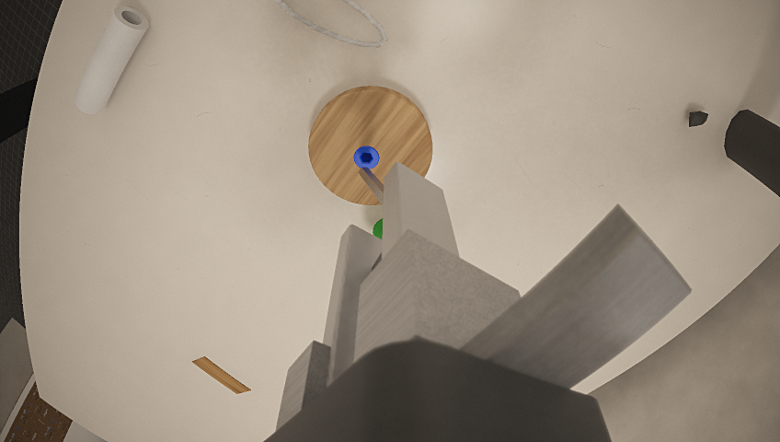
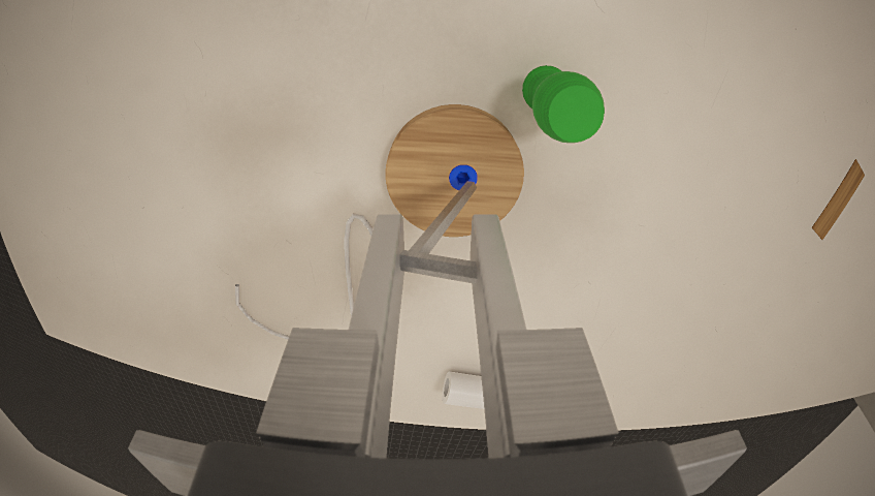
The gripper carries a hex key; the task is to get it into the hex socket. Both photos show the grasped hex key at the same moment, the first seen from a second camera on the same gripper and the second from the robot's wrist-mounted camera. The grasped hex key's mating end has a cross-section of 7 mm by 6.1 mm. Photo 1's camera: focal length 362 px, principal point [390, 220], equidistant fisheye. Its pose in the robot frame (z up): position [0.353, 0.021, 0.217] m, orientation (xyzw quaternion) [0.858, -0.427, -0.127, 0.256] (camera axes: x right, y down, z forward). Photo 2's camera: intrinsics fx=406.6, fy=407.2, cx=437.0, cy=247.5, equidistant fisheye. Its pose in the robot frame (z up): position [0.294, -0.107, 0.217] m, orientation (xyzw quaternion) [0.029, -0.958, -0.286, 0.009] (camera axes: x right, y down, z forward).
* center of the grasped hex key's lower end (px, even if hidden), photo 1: [364, 172]
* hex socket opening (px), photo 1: [366, 158]
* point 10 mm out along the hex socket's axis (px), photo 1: [365, 165]
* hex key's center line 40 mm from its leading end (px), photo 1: [380, 191]
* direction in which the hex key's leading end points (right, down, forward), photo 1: [-0.26, -0.36, 0.90]
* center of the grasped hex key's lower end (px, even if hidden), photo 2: [470, 186]
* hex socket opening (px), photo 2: [463, 178]
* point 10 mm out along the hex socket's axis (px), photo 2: [464, 186]
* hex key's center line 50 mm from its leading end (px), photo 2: [442, 223]
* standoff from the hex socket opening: 13 mm
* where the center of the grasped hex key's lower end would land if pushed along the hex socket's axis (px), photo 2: [468, 176]
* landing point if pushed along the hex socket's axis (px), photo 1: [365, 162]
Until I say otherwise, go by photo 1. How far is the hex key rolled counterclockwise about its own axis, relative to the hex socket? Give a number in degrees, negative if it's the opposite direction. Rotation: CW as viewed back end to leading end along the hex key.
3
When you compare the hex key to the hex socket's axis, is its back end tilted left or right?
right
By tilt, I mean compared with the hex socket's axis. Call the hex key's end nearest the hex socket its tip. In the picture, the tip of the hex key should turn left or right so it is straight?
right
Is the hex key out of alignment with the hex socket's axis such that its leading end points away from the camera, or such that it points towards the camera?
away
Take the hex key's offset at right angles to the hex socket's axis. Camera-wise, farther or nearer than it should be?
Farther
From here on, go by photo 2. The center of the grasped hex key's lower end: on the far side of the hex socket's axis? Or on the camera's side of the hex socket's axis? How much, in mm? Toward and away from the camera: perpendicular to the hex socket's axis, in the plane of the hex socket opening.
camera's side, 1 mm
